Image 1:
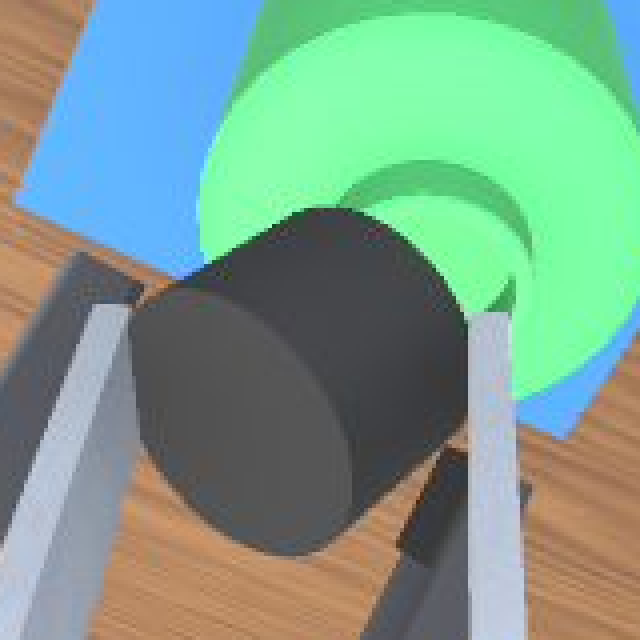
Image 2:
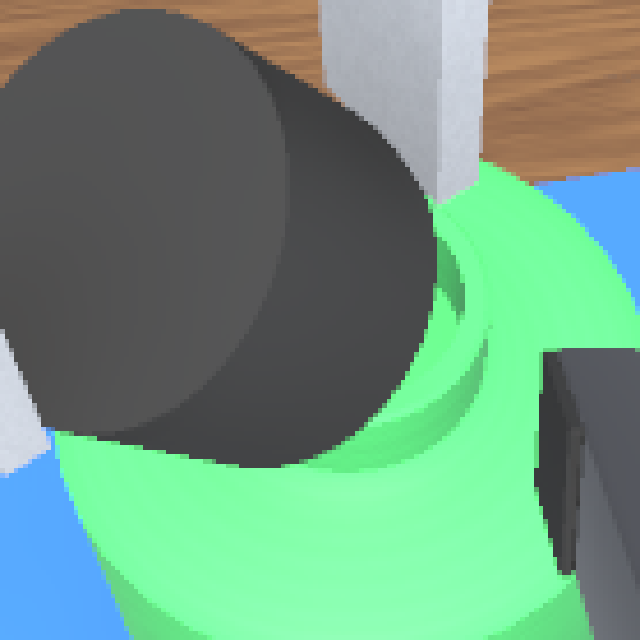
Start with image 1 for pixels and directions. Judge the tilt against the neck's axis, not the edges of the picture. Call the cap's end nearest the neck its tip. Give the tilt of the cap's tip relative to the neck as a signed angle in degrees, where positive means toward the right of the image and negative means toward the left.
+33°
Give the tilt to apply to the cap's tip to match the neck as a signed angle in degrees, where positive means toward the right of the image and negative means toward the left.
-33°
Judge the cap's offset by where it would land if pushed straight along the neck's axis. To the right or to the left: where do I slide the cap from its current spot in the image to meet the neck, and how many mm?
To the right, 6.9 mm
